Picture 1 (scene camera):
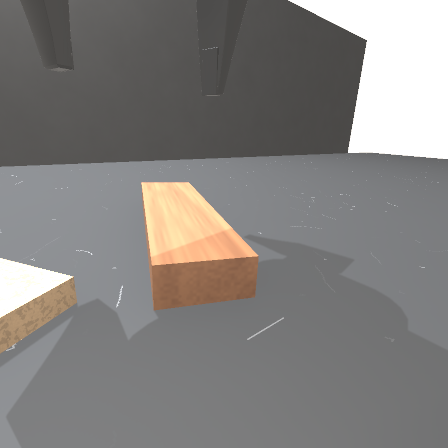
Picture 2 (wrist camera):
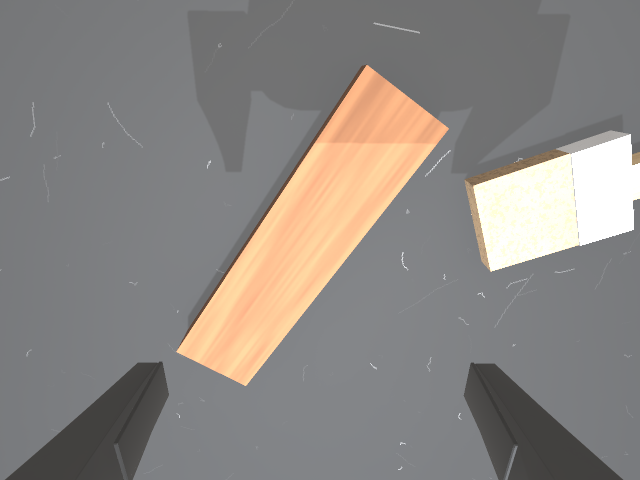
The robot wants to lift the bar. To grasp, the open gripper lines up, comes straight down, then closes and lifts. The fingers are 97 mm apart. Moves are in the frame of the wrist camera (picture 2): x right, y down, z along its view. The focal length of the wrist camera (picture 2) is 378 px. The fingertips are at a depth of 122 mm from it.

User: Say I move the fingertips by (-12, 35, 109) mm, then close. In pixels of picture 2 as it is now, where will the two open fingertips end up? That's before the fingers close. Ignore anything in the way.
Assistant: (218, 370) and (377, 371)

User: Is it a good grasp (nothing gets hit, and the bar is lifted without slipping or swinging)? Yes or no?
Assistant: No
